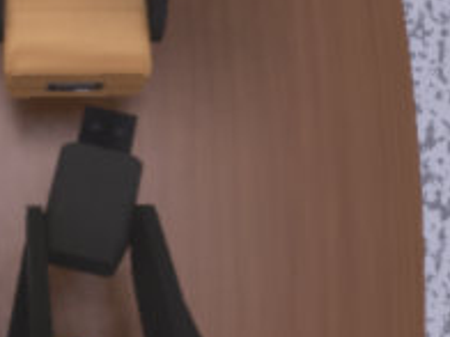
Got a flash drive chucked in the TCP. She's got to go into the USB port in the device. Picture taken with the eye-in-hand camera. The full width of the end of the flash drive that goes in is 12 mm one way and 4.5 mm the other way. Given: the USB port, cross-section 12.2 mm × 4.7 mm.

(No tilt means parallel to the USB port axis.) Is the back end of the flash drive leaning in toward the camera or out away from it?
toward
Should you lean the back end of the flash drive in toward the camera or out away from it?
away
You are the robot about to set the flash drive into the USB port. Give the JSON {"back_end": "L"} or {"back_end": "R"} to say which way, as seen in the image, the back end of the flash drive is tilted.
{"back_end": "L"}
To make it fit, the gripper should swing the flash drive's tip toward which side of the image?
Left
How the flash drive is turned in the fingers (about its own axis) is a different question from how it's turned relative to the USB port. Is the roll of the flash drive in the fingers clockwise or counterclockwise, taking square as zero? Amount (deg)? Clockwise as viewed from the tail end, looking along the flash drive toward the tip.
Clockwise, 1.4°
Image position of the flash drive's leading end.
[110, 115]
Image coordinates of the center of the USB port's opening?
[75, 86]
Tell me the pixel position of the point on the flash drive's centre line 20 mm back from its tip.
[95, 188]
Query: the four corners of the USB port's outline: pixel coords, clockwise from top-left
[49, 83], [102, 83], [100, 89], [47, 90]
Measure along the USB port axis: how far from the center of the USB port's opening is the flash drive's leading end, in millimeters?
7.7 mm
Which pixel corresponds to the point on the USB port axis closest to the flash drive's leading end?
[76, 119]
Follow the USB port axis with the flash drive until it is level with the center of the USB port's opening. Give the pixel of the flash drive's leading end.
[108, 82]
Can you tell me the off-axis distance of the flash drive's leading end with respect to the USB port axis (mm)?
7.8 mm
